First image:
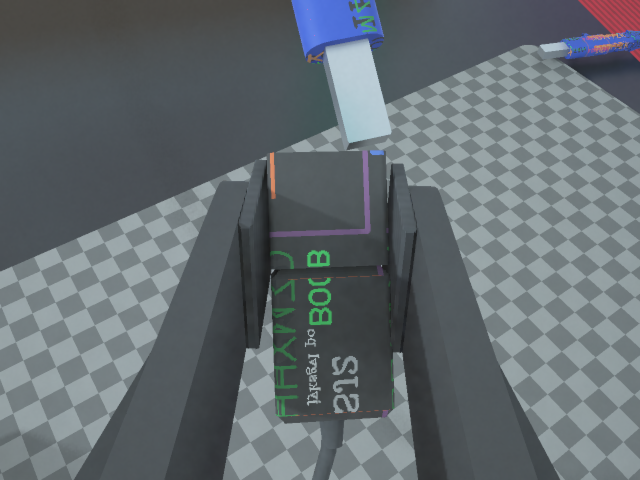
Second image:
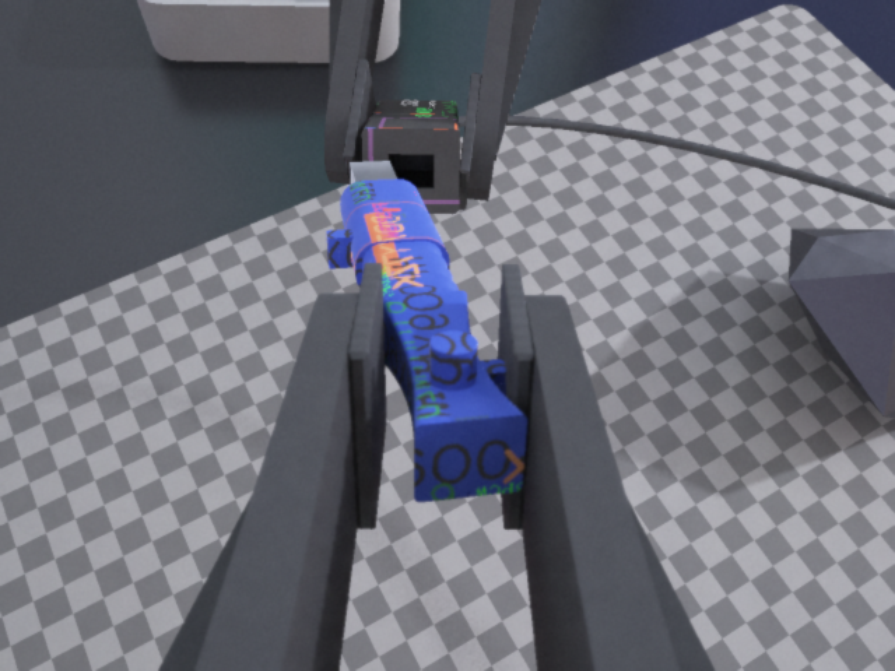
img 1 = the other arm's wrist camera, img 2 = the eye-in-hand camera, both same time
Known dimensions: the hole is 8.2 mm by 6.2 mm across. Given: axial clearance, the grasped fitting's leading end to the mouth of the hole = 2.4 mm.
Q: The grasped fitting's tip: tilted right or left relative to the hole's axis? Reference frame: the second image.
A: Left
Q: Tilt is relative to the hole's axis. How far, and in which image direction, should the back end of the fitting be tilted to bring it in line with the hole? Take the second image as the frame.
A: 11° to the left
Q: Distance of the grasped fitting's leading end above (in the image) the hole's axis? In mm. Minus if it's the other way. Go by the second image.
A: 0
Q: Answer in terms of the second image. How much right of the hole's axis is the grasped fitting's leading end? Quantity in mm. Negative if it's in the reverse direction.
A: -7
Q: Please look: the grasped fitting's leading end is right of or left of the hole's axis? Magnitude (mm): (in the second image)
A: Left, 7 mm
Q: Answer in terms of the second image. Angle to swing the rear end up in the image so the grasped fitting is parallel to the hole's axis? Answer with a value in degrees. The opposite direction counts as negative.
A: 6
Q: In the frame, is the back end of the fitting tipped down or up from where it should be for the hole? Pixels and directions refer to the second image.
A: down
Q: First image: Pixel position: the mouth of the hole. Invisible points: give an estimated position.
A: [322, 158]
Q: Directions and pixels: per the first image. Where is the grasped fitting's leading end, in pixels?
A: [367, 142]
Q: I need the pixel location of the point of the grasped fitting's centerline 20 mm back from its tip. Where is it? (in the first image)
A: [339, 27]
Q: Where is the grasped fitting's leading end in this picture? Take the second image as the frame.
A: [369, 174]
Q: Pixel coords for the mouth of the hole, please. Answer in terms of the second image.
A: [411, 171]
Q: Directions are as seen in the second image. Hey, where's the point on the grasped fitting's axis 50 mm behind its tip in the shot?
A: [411, 293]
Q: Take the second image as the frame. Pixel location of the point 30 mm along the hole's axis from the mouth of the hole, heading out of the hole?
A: [403, 213]
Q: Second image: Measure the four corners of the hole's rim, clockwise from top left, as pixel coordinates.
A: [388, 154], [433, 155], [433, 188], [389, 188]
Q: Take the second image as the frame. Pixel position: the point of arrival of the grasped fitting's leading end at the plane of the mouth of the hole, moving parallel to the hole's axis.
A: [370, 171]
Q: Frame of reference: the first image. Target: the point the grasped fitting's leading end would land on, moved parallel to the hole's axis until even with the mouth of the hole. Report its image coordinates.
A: [368, 157]
